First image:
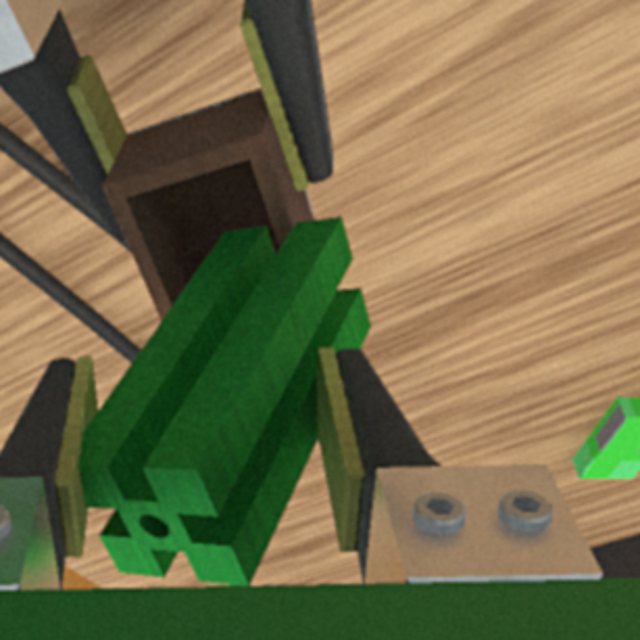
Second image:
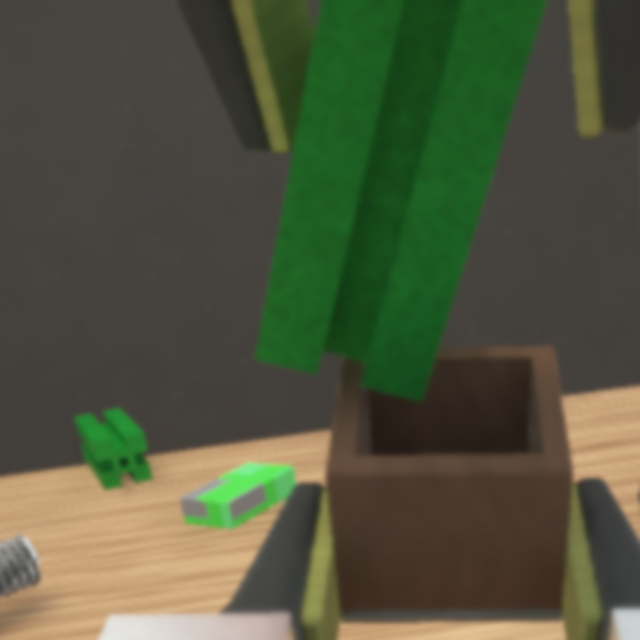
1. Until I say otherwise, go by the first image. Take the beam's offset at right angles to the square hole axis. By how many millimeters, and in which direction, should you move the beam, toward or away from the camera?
2.7 mm toward the camera

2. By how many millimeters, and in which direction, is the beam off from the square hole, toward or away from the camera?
2.7 mm away from the camera

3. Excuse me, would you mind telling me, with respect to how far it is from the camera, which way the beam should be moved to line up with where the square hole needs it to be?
Nearer the camera

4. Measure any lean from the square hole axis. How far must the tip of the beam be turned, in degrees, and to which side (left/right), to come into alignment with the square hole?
14 degrees, left

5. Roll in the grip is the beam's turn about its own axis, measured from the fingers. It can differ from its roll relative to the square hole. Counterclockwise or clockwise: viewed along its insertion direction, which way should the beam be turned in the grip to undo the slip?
It should be turned clockwise in the grip.

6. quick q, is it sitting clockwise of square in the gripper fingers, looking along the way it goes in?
no

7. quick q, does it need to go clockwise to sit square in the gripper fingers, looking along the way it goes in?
yes

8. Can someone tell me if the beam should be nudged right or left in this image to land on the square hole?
It should be nudged left.

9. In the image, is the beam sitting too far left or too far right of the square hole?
Right

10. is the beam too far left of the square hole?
no

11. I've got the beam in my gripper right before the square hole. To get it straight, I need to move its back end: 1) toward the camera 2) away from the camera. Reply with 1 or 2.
1
